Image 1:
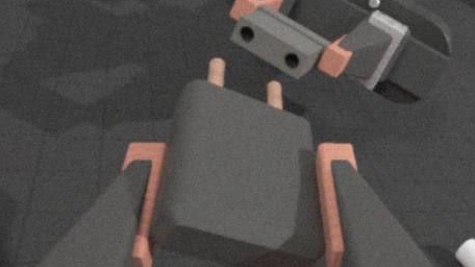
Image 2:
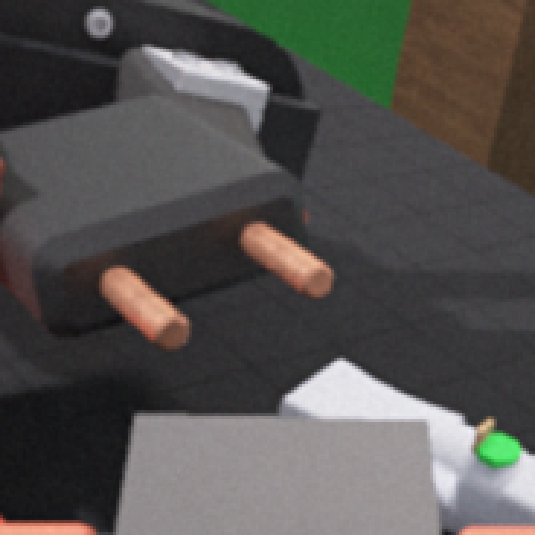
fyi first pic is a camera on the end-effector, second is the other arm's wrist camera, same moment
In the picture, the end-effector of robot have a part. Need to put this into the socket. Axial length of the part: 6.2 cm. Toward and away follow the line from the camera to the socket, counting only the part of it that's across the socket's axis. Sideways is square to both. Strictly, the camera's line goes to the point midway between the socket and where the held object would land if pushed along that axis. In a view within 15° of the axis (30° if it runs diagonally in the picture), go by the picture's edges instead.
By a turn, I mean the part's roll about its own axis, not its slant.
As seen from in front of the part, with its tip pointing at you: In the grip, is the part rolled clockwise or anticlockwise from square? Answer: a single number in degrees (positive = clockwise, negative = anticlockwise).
-25
